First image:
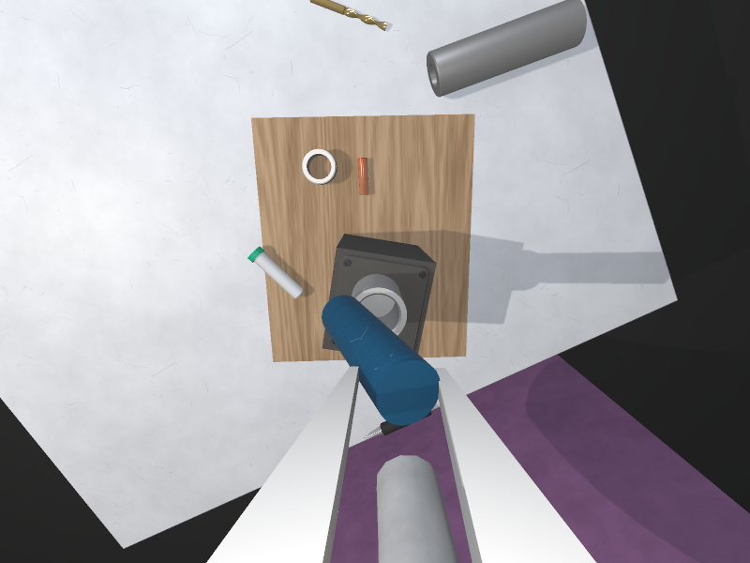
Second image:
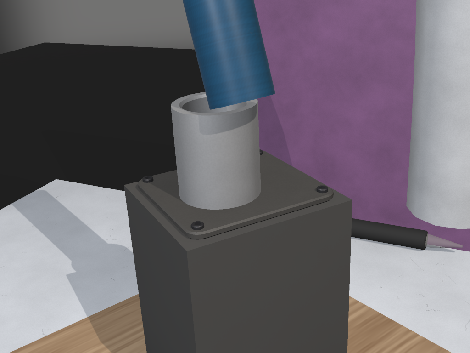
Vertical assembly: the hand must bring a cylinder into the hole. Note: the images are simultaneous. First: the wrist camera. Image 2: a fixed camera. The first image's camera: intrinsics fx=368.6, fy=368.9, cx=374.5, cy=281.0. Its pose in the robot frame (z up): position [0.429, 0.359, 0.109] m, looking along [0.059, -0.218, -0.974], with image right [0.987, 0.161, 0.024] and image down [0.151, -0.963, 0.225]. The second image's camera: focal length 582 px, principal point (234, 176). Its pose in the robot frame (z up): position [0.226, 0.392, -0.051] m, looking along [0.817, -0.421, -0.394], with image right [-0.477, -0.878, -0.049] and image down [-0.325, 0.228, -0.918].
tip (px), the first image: (342, 315)
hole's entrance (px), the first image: (378, 315)
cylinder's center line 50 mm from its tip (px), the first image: (367, 344)
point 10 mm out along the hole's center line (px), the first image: (378, 320)
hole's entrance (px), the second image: (214, 102)
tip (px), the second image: (242, 101)
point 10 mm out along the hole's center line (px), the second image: (212, 79)
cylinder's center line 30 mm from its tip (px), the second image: (224, 27)
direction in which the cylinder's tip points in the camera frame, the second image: [0.24, 0.96, 0.14]
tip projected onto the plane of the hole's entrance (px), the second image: (243, 114)
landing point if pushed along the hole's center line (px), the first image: (343, 313)

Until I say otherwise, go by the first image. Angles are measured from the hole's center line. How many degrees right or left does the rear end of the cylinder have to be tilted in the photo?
18° left.

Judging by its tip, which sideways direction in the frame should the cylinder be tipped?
Right

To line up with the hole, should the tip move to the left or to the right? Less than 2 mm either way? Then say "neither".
right

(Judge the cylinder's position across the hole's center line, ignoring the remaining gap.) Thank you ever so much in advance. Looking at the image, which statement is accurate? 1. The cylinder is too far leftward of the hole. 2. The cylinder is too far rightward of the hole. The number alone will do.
1

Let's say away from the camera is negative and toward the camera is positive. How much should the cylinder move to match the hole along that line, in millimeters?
-0.9 mm

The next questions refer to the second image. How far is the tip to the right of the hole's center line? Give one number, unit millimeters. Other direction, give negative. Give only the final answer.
11.8

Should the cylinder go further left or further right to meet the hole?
left

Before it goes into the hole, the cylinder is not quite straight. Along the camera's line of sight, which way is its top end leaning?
Away from the camera
